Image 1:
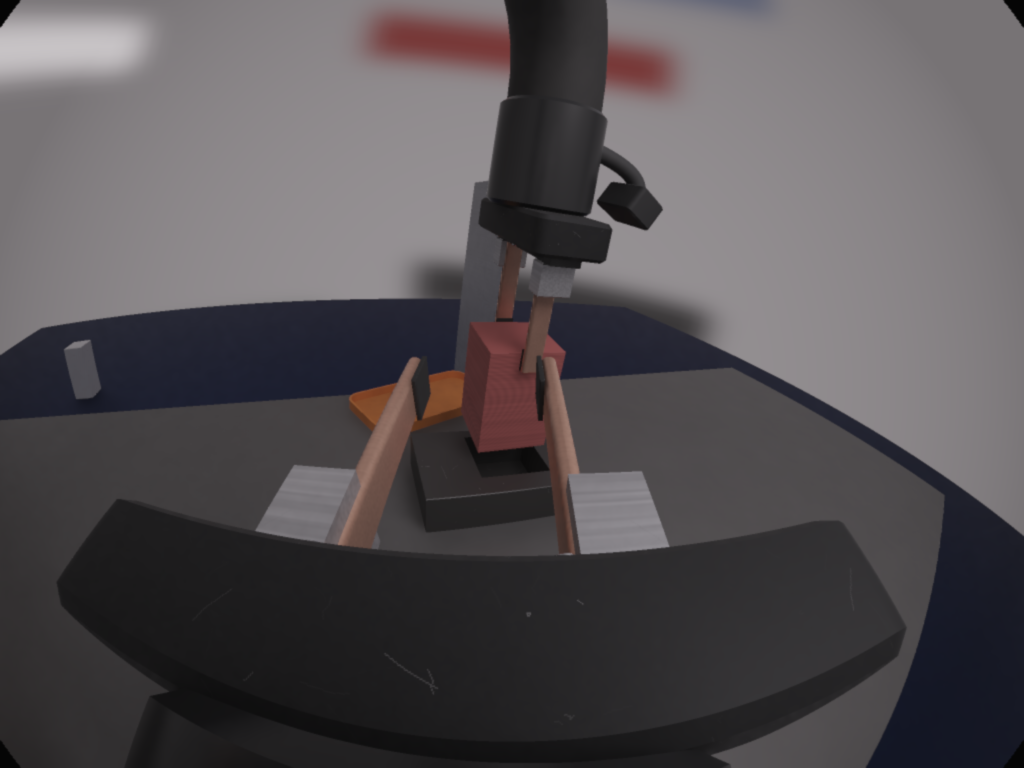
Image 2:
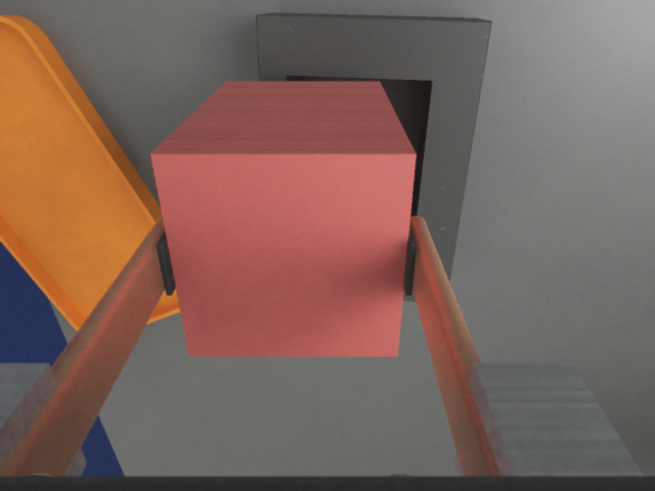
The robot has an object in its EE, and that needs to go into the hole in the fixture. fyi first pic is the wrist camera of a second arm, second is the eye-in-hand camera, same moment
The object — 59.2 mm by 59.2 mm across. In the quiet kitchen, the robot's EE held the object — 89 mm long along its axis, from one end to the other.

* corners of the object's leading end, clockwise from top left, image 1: [460, 411], [519, 407], [543, 445], [478, 452]
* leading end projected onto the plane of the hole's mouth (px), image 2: [309, 146]
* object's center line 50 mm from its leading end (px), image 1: [508, 379]

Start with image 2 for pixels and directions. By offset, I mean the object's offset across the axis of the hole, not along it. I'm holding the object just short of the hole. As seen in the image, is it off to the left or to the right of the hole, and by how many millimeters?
To the left, 19.4 mm

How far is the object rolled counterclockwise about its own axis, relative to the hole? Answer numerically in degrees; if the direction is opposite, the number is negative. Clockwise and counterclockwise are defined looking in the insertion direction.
1.1
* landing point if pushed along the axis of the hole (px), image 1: [499, 441]
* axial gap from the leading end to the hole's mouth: 14.0 mm

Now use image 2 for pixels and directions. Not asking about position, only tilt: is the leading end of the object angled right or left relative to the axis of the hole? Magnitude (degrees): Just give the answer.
left, 5.9 degrees

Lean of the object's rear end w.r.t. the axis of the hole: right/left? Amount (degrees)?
right, 5.9 degrees
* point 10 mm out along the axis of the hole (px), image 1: [507, 444]
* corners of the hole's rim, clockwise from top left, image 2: [285, 75], [432, 80], [416, 216], [288, 209]
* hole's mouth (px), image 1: [505, 453]
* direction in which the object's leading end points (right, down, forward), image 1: [-0.14, 0.86, 0.49]
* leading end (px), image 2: [304, 155]
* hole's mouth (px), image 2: [355, 149]
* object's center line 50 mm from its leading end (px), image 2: [297, 204]
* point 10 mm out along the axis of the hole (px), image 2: [353, 156]
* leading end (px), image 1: [500, 428]
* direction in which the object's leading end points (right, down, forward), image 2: [0.00, -0.49, 0.87]

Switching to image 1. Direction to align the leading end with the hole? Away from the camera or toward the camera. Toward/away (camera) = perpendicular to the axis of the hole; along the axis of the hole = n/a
toward

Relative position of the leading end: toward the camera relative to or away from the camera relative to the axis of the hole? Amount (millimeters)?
away, 18.8 mm
